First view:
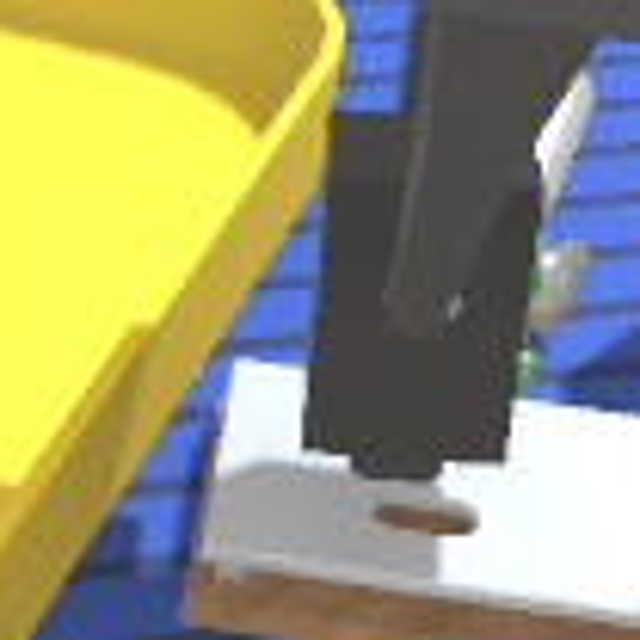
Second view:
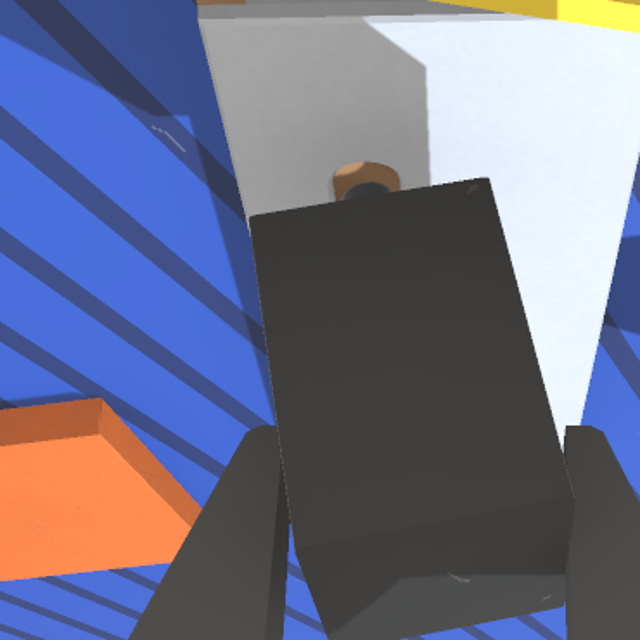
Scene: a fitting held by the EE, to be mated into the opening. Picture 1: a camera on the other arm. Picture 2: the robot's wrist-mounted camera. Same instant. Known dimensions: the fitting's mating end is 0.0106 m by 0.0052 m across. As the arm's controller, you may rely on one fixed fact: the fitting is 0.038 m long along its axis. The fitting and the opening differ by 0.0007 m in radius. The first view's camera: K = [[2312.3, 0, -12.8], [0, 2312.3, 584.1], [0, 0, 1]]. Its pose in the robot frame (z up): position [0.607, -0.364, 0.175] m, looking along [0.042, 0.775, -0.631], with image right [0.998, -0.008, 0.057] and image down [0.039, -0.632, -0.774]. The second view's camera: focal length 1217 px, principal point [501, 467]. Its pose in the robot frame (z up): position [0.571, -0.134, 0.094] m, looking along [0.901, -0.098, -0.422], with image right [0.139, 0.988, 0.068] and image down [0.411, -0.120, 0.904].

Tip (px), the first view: [394, 470]
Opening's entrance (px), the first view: [424, 512]
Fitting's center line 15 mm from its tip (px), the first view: [408, 348]
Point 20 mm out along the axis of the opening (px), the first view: [457, 365]
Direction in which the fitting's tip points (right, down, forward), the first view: [-0.01, 0.86, 0.51]
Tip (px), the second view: [370, 218]
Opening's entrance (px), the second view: [368, 203]
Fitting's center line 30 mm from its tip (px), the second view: [426, 493]
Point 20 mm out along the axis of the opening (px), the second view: [372, 379]
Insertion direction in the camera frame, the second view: [-0.07, -0.90, 0.42]
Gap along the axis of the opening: 4.9 mm
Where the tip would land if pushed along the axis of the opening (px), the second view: [369, 176]
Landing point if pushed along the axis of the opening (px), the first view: [387, 505]

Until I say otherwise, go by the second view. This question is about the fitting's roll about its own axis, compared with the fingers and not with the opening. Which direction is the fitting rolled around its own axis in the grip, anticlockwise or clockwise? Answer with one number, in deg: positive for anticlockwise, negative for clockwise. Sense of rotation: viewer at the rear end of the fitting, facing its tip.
1

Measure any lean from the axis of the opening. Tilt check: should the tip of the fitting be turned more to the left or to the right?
right

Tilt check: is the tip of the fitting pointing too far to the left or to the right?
left

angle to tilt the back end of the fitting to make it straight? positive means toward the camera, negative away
-4°

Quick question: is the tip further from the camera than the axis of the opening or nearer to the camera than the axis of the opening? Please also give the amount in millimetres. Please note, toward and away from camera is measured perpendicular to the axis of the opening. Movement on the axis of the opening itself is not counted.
Nearer, 4.2 mm

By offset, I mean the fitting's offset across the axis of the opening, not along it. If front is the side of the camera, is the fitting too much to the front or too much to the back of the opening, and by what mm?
Too much to the front, 4.2 mm.

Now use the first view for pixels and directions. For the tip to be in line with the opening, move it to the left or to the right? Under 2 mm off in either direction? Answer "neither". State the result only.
Right

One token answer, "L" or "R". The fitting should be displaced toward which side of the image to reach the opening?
R
